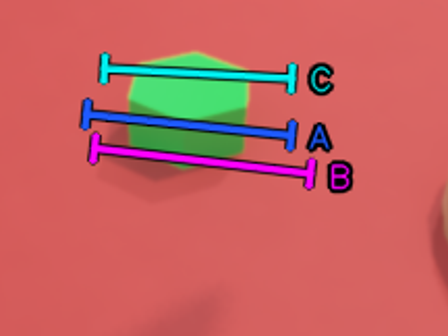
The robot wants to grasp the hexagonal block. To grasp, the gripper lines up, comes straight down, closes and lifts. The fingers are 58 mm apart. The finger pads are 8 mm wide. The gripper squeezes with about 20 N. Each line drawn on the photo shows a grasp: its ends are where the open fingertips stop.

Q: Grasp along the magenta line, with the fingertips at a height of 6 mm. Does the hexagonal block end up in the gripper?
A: No.
